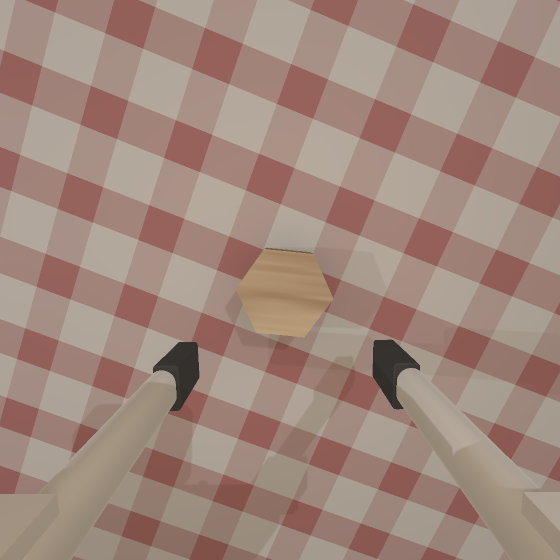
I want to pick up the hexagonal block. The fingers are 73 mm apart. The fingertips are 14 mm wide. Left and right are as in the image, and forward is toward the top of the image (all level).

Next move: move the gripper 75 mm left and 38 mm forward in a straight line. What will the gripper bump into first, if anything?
Nothing
